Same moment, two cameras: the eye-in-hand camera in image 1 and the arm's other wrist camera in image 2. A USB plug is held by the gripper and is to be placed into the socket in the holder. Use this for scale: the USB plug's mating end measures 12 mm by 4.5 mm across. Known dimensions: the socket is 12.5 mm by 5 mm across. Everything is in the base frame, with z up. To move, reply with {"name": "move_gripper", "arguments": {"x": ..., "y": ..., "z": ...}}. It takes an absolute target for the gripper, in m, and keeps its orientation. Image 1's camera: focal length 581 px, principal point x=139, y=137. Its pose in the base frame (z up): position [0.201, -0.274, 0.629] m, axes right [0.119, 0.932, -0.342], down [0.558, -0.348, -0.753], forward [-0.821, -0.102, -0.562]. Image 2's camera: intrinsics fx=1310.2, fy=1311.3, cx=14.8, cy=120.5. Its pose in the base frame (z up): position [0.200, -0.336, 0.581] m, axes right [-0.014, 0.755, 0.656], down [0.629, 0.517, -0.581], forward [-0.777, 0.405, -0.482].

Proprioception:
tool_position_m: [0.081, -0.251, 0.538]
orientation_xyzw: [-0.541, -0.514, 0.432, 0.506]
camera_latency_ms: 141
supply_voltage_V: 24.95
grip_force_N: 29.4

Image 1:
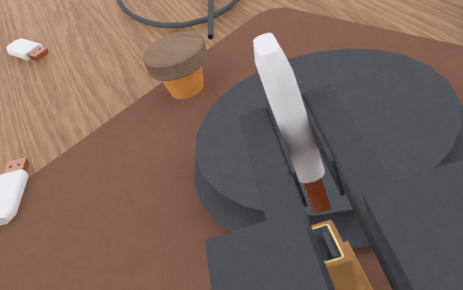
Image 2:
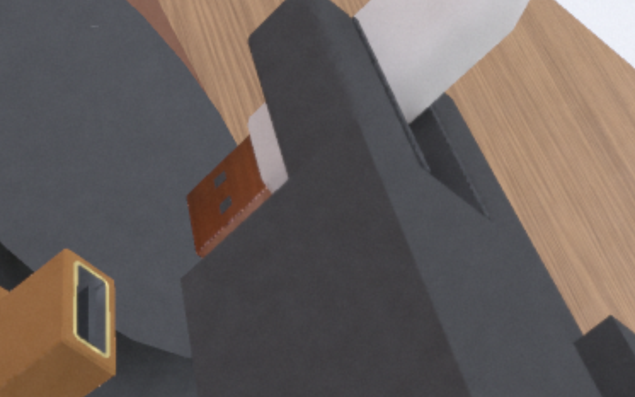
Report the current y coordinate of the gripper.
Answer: -0.251 m
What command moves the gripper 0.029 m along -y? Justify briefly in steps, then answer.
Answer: Now at [0.081, -0.251, 0.538]
Move by [0.000, -0.029, 0.000]
x: 0.081 + 0.000 = 0.081
y: -0.251 - 0.029 = -0.280
z: 0.538 + 0.000 = 0.538
=> {"name": "move_gripper", "arguments": {"x": 0.081, "y": -0.280, "z": 0.538}}
